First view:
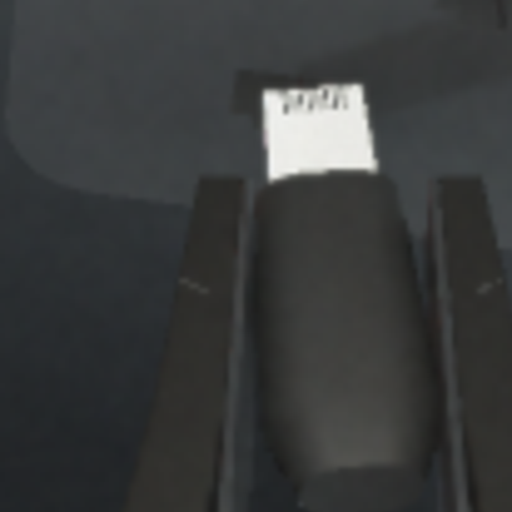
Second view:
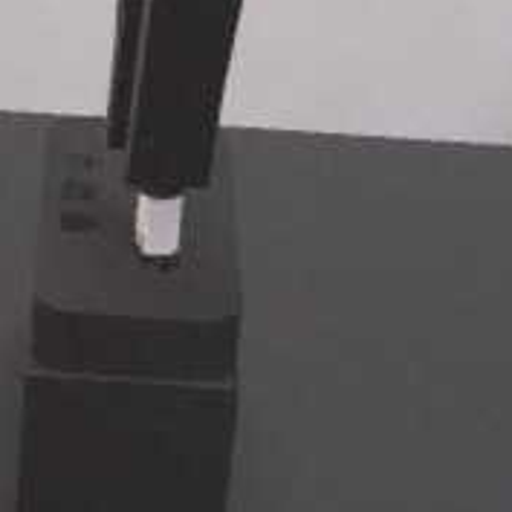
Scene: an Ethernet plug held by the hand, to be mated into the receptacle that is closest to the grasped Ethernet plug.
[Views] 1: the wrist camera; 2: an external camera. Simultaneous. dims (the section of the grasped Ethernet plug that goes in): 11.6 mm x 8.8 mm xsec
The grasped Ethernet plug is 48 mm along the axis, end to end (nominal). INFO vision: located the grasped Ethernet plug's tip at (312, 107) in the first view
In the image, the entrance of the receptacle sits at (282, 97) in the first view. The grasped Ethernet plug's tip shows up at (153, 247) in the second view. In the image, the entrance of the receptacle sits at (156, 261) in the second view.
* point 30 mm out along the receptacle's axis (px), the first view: (274, 304)
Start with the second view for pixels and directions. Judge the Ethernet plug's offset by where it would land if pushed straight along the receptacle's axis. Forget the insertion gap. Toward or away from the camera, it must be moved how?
Toward the camera
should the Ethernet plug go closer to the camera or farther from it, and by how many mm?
closer to the camera, 3.6 mm
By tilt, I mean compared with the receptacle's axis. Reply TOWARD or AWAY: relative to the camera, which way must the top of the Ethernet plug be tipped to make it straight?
TOWARD
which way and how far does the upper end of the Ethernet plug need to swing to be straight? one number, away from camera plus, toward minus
-6°
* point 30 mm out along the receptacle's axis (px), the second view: (166, 147)
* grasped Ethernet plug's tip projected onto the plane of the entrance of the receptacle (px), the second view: (152, 254)
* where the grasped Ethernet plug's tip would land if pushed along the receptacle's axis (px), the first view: (312, 96)
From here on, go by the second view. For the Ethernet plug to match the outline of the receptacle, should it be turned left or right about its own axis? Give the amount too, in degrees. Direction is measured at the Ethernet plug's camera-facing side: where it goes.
left, 11°
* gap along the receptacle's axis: 1.9 mm
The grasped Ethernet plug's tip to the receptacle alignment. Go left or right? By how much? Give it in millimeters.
right, 1.0 mm
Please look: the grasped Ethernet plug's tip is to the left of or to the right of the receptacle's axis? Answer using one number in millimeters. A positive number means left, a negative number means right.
+1.0
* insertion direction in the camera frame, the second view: [-0.04, 0.88, 0.48]
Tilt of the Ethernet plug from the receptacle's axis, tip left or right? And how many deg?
right, 1°
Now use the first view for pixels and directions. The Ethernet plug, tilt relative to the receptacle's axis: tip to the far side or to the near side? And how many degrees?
near side, 1°
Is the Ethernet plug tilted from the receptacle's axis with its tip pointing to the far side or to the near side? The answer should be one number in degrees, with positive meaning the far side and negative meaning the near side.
-1
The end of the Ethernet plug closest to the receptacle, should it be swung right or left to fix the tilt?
It should be swung right.
